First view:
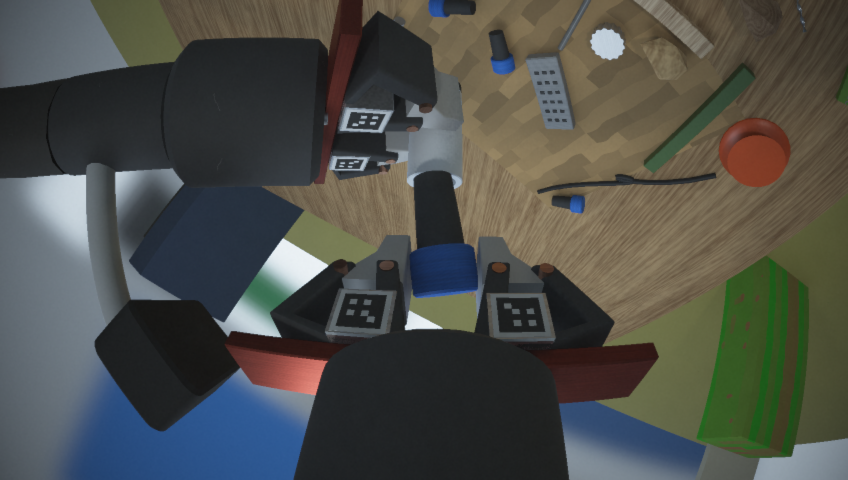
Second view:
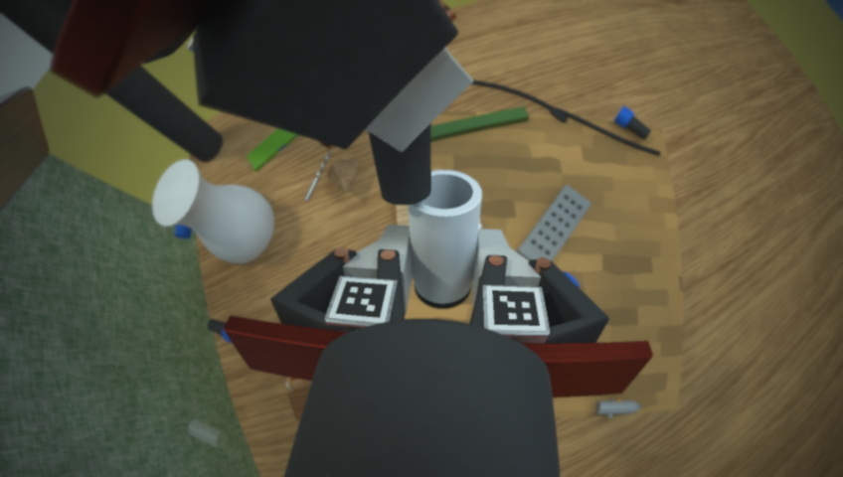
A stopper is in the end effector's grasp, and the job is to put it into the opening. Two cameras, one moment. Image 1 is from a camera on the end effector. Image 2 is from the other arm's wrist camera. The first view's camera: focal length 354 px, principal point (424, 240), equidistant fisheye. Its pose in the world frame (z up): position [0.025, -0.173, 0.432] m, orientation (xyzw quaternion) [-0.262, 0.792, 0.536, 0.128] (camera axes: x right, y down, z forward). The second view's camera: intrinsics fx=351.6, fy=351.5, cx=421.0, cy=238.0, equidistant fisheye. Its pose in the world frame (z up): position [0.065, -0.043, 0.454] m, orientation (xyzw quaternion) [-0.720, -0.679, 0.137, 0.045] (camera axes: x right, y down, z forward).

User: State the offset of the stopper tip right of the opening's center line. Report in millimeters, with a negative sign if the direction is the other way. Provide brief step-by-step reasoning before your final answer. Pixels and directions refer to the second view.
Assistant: Tip at (406, 192), opening at (444, 190)
Gap along the axis ≈ 2.9 mm
Pushed straight in, it lands at (406, 199)
Its miss has a component of 37.8 px left
Scale that way ≈ 3.29 px/mm
Offset = 37.8 / 3.29 = 11.5 mm
So: -11.5
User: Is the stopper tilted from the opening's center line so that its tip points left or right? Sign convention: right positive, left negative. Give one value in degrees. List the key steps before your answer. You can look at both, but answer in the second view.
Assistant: Tip at (406, 192)
10 mm back along its center line: (402, 161)
If it were straight, that would be at (404, 163)
The difference has a component of 1.3 px left
At about 3.59 px/mm, that's 1.3 / 3.59 = 0.4 mm
Its rear end leans asin(0.4 / 10) = 2° that way, so its tip points right
So: 2
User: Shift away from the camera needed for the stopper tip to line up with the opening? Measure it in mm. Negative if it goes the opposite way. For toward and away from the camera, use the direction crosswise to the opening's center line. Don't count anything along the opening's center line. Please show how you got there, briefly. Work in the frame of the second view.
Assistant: The second view: tip at (406, 192), opening at (444, 190)
The first view: tip at (432, 178), opening at (434, 182)
Let g be the gap along the axis, d the offset away from the second view's camera, and s the offset to the right in the second view
s ≈ -11.5 mm
In the second view it looks -0.6 mm out along the axis: 0.79 g + 0.61 d + 0.04 s = -0.6
In the first view it looks -0.9 mm across the axis (right is positive): 0.97 d - 0.25 s = -0.9
Solving: g = 2.8 mm, d = -3.9 mm
So: 3.9
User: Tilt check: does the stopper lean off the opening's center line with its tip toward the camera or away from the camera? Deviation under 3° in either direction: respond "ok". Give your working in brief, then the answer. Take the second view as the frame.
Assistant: Tip at (406, 192)
10 mm back along its center line: (402, 161)
If it were straight, that would be at (404, 163)
The difference has a component of 2.6 px away from the camera
At about 1.94 px/mm, that's 2.6 / 1.94 = 1.3 mm
Its rear end leans asin(1.3 / 10) = 7° that way, so its tip points toward the camera
So: toward
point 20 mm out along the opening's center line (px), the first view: (433, 229)
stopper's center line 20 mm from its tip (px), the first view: (438, 228)
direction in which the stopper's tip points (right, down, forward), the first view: [-0.11, -0.97, 0.20]
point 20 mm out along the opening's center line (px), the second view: (444, 133)
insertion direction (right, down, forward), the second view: [0.03, 0.70, 0.71]
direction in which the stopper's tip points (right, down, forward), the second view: [0.07, 0.79, 0.61]
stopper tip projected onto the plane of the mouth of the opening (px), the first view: (432, 171)
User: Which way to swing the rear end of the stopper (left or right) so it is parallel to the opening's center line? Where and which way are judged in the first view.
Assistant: left
